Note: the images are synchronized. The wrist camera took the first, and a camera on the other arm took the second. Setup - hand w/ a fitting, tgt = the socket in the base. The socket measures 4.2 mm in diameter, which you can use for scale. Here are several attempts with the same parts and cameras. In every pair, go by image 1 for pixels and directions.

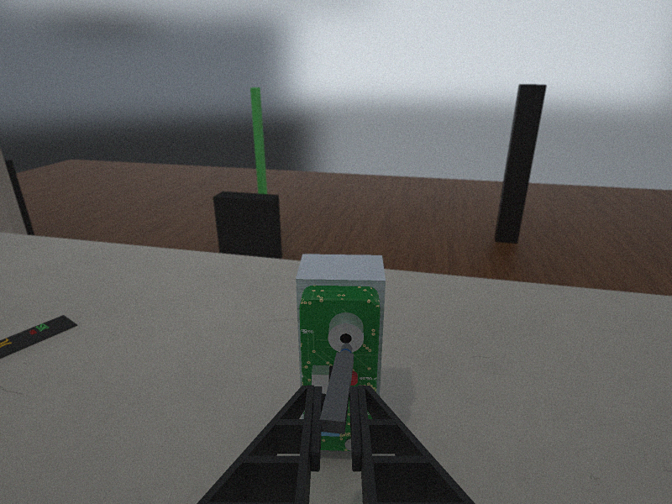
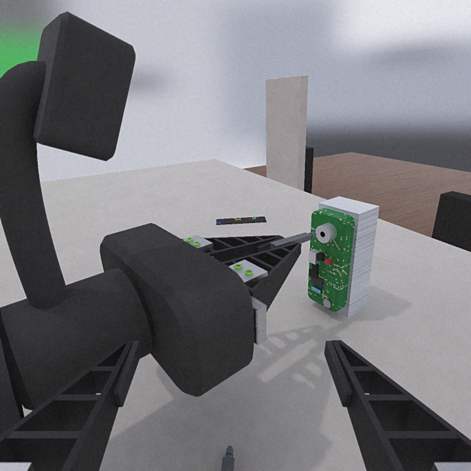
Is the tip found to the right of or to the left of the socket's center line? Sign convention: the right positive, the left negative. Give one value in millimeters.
+1
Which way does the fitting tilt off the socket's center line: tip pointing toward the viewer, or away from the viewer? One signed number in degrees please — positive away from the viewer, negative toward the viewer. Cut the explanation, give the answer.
0
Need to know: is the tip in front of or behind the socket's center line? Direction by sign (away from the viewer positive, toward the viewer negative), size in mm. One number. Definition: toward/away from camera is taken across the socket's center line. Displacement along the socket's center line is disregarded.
-3
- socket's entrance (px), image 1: [345, 338]

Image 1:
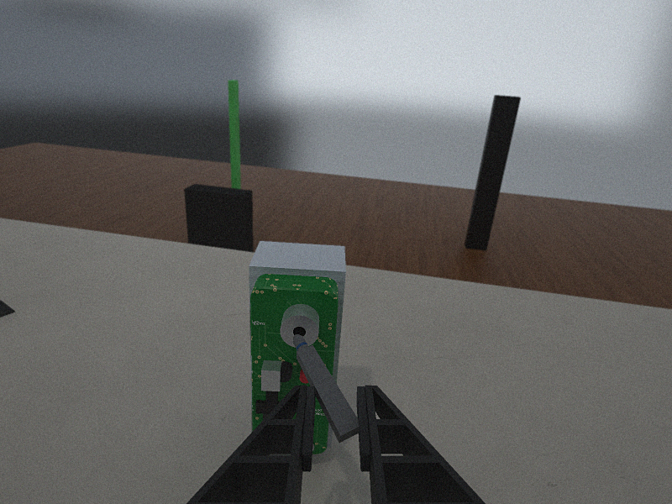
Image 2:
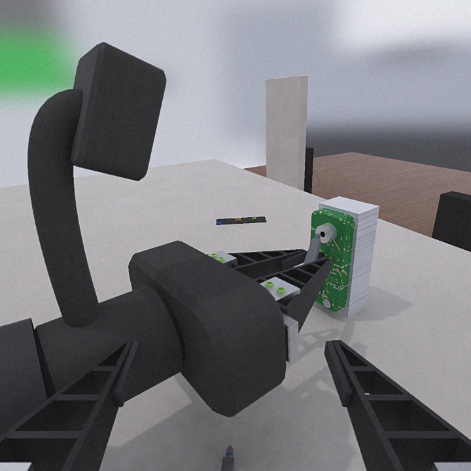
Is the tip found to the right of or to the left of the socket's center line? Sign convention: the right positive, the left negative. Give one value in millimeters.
-1
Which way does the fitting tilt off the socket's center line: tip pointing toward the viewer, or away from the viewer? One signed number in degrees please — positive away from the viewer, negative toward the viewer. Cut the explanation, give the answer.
-17
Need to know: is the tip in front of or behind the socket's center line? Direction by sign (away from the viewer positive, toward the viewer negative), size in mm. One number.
-1
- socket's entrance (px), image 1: [299, 331]

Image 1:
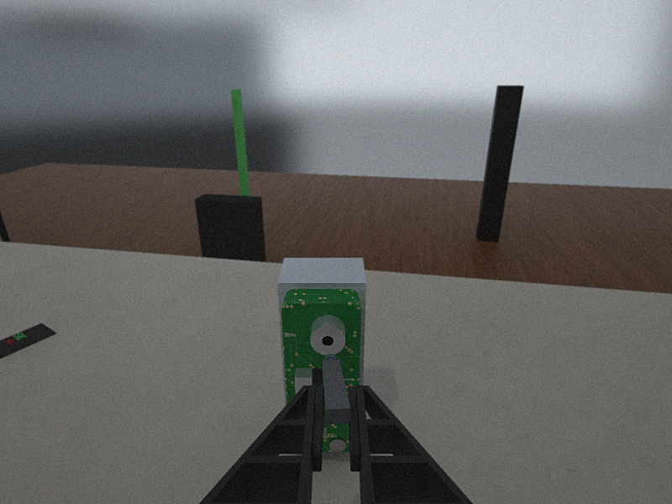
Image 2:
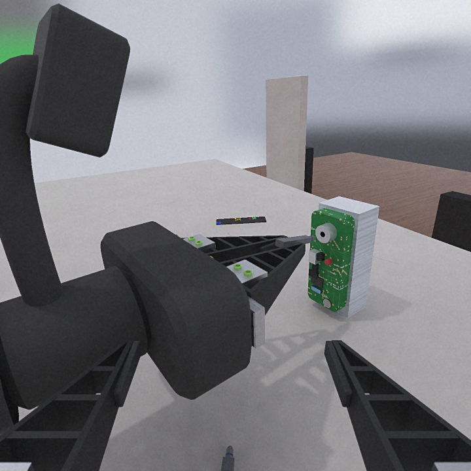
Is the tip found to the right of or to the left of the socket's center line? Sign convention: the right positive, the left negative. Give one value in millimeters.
+1
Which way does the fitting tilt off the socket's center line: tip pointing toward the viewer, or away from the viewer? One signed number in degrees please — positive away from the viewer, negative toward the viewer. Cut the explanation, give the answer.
+12
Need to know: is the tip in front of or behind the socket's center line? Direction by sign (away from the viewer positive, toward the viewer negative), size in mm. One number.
0
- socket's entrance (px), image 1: [327, 340]

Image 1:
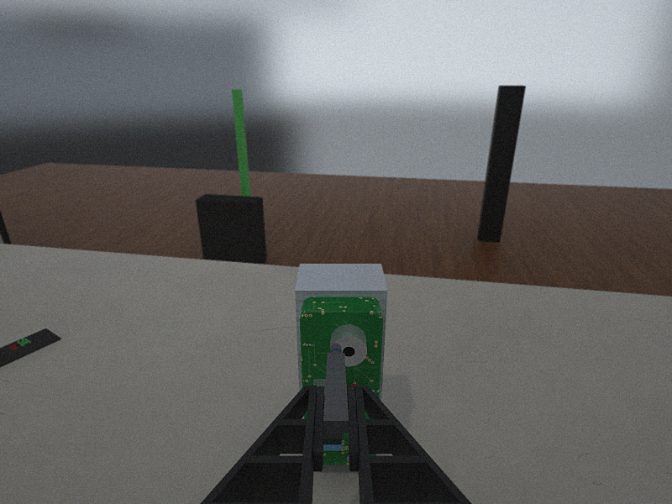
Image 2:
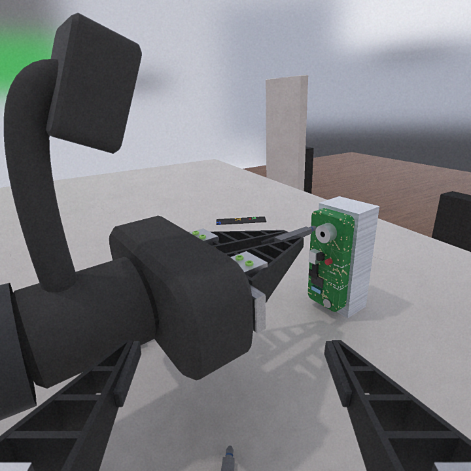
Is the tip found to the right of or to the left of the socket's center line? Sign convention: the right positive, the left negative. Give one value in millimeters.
-4
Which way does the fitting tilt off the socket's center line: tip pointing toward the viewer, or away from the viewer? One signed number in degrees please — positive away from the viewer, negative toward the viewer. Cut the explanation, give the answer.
0
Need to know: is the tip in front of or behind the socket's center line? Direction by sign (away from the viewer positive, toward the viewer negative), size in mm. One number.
-5
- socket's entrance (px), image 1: [348, 351]

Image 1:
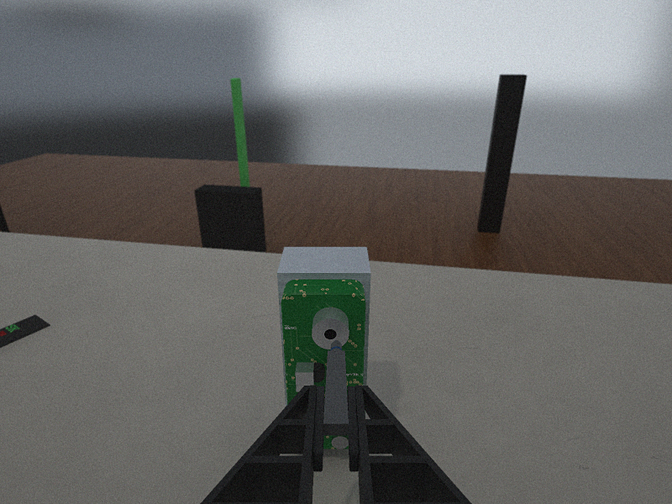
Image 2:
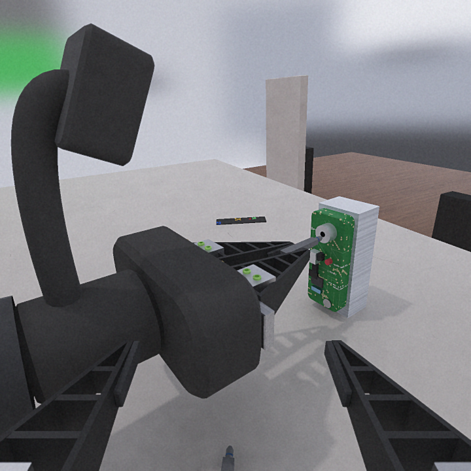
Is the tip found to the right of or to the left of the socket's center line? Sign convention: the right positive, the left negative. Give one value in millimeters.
+2
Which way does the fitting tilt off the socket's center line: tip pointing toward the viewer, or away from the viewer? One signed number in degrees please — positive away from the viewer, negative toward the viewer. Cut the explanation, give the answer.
-2
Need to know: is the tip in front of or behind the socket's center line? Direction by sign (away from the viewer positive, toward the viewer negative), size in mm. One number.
+1
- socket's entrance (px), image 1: [330, 334]

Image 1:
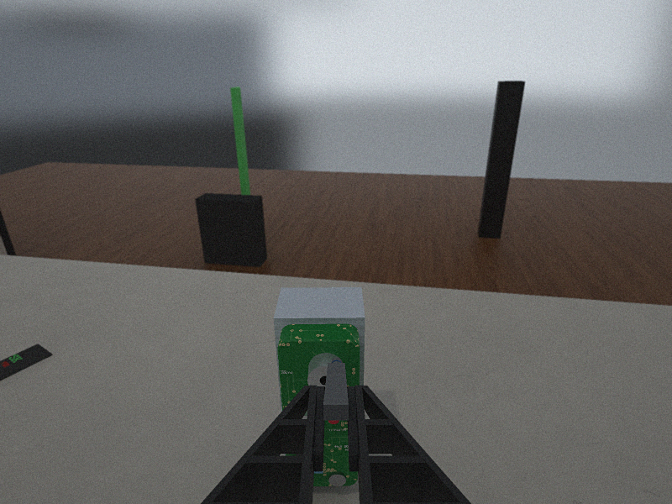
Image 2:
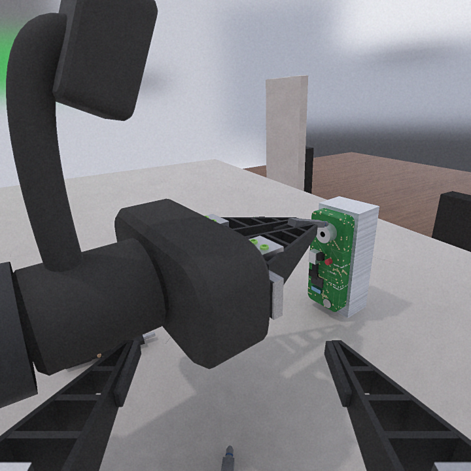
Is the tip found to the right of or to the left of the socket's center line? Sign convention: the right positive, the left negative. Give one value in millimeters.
+4
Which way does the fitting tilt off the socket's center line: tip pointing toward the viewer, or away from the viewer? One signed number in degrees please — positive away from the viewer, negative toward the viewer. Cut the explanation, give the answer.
+17
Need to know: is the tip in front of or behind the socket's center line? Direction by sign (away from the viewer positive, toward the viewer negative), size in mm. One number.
-9
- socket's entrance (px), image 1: [325, 380]
